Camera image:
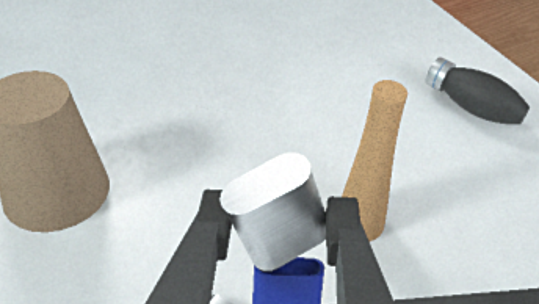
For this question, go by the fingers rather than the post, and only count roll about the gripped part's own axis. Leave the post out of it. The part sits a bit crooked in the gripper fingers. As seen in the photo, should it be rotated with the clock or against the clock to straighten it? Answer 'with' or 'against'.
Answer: with

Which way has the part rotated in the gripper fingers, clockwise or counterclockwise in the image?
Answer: Counterclockwise

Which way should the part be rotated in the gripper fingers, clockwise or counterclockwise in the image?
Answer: Clockwise

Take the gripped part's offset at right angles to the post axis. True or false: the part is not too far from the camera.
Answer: False

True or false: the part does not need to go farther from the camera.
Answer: True

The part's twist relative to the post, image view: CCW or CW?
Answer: CCW

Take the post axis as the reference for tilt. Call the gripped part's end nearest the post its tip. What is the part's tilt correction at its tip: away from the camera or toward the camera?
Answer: The tip needs 19° toward the camera.

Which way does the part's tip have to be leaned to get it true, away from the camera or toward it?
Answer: Toward

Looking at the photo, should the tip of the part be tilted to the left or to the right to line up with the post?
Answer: To the left.

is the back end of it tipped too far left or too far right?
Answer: left

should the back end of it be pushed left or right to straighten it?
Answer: right
